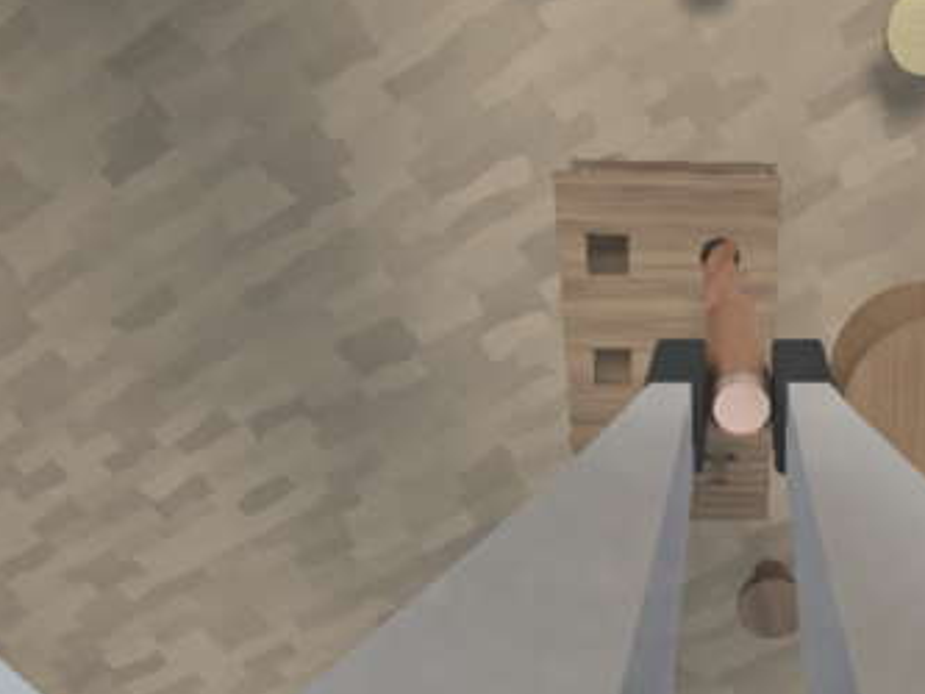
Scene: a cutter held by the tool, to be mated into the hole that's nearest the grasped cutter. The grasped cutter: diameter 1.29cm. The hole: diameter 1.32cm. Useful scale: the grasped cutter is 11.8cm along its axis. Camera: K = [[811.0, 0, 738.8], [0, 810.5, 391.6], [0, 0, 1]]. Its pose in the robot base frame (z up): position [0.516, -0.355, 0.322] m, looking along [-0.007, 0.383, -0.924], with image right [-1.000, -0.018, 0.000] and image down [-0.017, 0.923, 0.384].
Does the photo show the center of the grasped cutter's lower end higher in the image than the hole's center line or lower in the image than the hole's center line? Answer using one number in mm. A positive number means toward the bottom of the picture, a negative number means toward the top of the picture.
-1.9
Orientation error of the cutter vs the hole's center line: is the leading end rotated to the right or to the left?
Left
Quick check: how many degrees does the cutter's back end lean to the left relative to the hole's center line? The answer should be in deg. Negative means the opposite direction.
-3
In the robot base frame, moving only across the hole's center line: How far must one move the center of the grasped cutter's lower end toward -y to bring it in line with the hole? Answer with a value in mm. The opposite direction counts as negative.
-1.9
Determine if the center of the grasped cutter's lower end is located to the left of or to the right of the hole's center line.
Right
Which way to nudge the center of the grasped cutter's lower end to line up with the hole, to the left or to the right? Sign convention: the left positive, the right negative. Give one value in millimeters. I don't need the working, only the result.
1.5
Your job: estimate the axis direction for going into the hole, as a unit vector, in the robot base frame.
[0.00, 0.00, -1.00]
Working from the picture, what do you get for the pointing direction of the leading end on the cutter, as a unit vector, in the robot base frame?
[0.05, 0.00, -1.00]
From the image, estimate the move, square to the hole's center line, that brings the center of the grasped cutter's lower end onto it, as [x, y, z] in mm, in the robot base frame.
[1.4, 1.9, 0.0]
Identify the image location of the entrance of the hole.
(720, 257)
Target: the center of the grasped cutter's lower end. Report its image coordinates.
(723, 258)
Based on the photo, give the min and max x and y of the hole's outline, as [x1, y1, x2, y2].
[700, 237, 739, 276]
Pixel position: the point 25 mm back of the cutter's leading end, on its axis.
(726, 278)
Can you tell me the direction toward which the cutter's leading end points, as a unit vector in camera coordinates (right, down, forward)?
[-0.05, -0.39, 0.92]
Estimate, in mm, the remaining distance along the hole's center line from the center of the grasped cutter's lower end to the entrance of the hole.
Hard to tell from nearly end-on: probably 2 to 30 mm. A side view would settle it.
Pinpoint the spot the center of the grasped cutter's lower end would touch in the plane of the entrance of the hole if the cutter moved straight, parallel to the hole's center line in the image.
(724, 251)
